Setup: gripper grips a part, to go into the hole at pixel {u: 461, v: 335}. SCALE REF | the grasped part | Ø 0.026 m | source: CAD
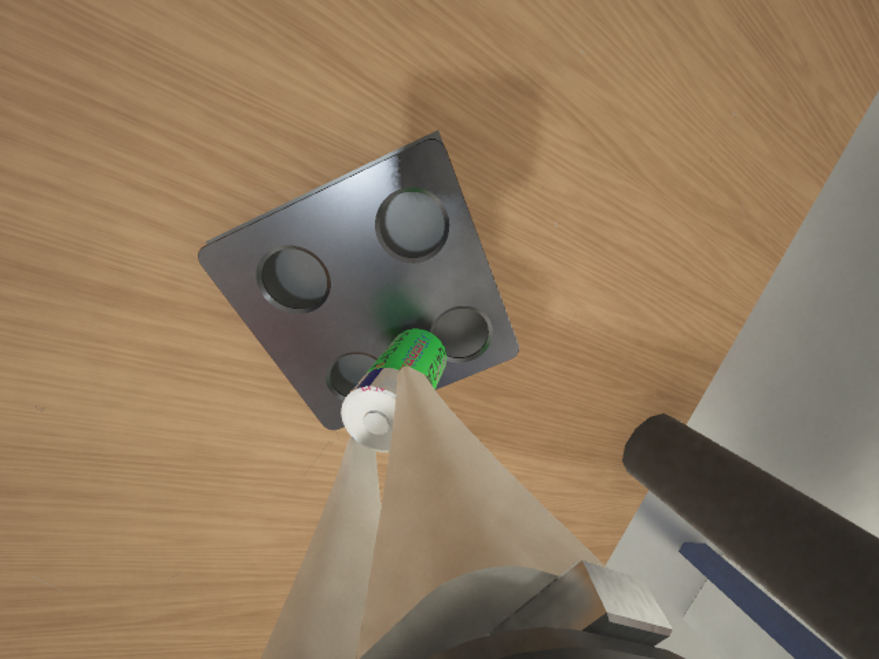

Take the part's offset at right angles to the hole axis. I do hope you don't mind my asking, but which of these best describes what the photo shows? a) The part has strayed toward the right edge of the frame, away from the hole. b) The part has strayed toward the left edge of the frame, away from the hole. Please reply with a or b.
b
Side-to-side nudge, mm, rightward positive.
21.1 mm
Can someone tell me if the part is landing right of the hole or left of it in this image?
It's landing left of it.
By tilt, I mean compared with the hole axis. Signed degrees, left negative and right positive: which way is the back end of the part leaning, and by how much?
-17°
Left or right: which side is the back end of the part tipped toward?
Left
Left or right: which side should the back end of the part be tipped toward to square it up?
Right
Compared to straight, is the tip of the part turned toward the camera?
No
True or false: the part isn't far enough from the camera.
False
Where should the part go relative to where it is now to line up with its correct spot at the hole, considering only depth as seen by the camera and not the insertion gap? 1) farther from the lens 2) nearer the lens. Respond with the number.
2
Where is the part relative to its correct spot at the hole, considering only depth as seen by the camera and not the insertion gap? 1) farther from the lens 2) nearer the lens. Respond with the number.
1
